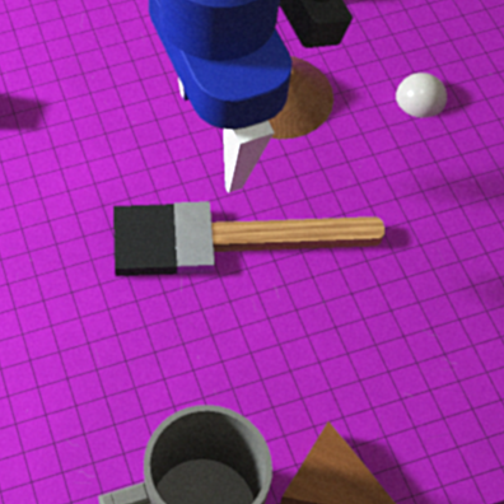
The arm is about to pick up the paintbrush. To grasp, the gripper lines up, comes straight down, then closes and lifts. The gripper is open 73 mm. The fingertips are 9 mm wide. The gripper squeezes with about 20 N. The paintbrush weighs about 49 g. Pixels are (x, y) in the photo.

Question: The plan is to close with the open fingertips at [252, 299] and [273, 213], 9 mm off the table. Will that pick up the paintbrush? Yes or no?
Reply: Yes
